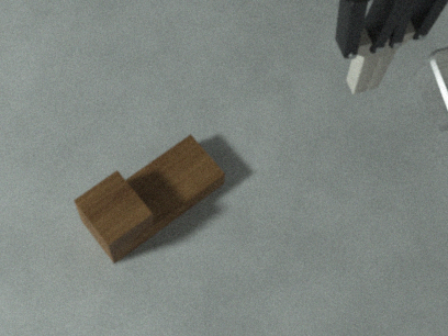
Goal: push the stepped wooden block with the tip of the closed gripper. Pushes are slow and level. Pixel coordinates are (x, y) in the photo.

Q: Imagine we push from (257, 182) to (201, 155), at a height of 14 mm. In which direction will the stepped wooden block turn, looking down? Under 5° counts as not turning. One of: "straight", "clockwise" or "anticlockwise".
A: anticlockwise
